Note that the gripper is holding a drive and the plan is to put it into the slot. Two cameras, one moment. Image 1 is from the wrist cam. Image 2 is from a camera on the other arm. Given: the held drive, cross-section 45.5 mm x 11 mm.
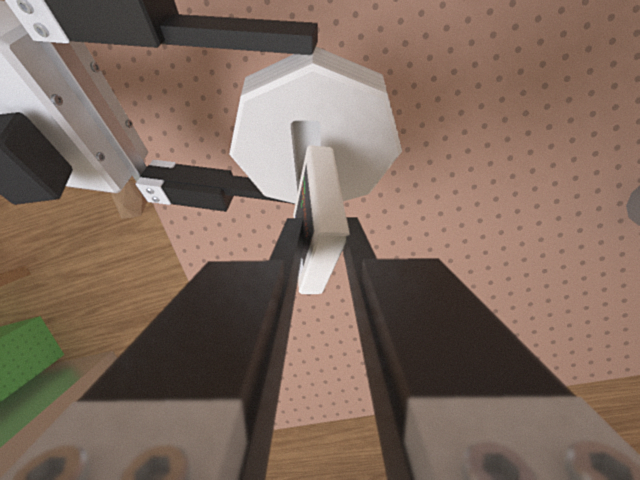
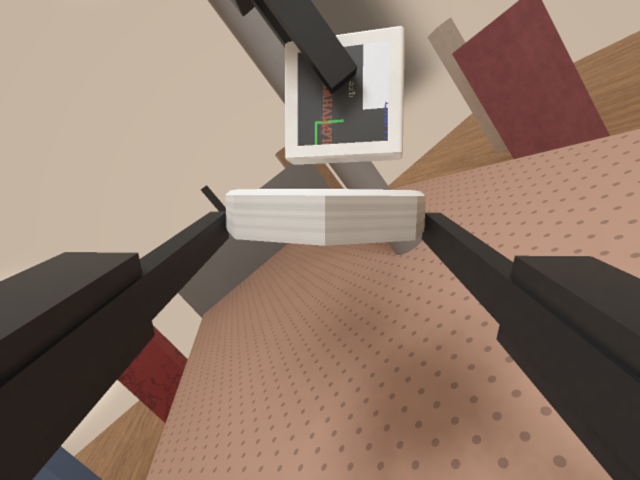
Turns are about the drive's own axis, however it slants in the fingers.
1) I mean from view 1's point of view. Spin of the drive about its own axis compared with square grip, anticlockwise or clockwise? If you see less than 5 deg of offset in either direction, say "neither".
clockwise

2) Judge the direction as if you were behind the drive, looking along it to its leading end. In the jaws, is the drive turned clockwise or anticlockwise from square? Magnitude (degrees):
clockwise, 12 deg
